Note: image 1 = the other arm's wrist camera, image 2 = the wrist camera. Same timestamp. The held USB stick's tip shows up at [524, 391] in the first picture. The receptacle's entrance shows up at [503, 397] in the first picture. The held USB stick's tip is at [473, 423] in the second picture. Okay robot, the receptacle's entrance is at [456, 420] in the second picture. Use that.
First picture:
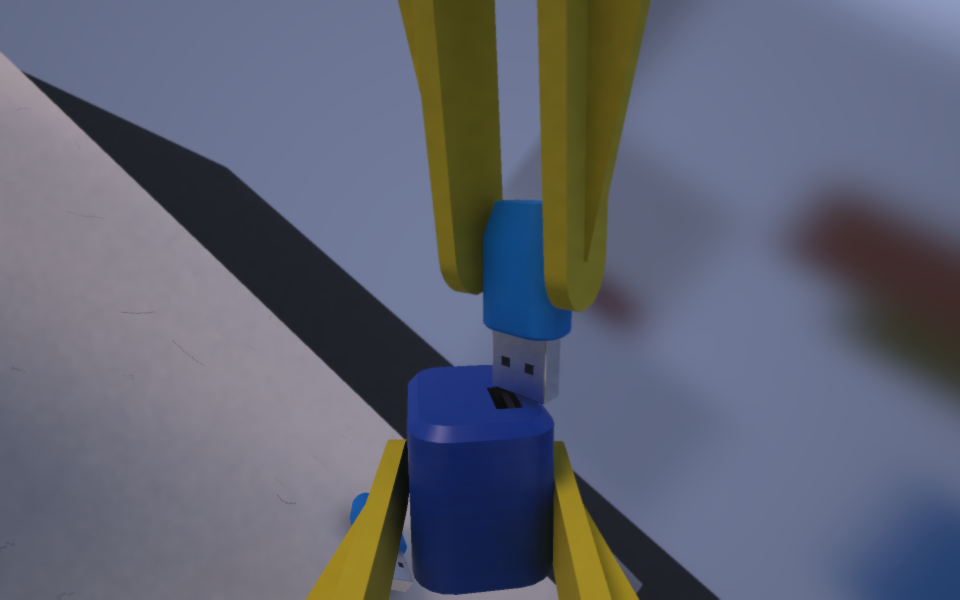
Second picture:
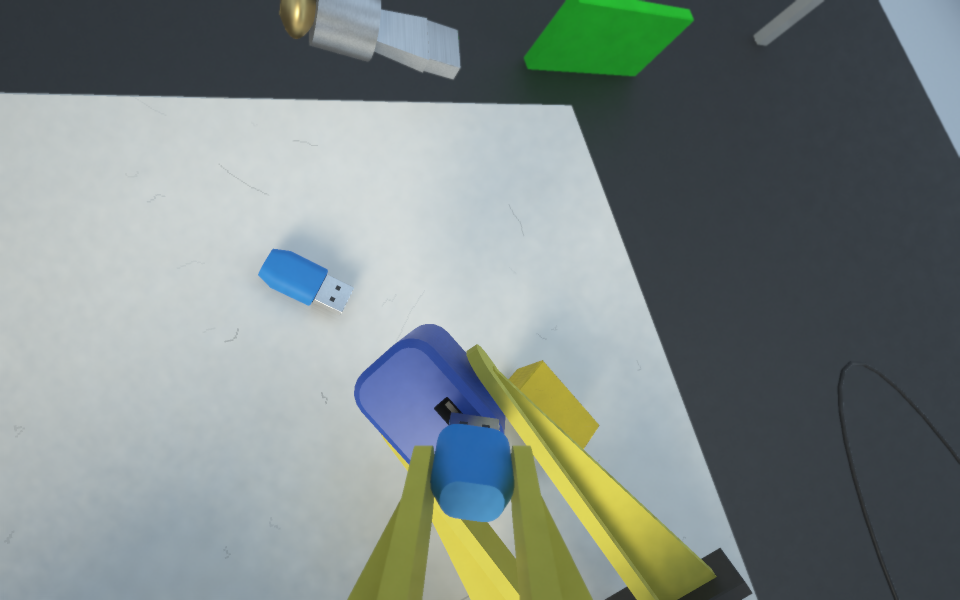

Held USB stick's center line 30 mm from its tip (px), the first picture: [528, 225]
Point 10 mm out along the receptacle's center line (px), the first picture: [503, 345]
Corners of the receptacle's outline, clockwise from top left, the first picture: [486, 387], [510, 386], [523, 407], [496, 409]
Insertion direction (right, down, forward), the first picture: [0.01, 0.99, 0.14]
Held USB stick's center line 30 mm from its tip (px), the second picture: [472, 490]
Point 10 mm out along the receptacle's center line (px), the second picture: [451, 434]
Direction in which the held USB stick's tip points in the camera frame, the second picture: [0.00, -0.18, 0.98]
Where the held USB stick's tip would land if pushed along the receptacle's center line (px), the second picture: [474, 421]
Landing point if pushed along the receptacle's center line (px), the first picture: [524, 401]
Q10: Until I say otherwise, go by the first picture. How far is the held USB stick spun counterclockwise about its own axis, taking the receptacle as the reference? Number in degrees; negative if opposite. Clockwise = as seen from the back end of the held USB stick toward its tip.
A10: 39.4
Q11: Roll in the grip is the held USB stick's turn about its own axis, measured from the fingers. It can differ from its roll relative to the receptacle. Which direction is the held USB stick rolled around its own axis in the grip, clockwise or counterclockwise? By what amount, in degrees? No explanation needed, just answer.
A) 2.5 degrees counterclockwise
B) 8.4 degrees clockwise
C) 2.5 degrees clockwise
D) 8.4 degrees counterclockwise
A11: B
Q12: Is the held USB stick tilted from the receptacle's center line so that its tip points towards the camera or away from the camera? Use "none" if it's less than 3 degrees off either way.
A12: Away
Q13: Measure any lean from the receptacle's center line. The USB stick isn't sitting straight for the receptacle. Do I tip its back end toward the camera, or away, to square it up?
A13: Away
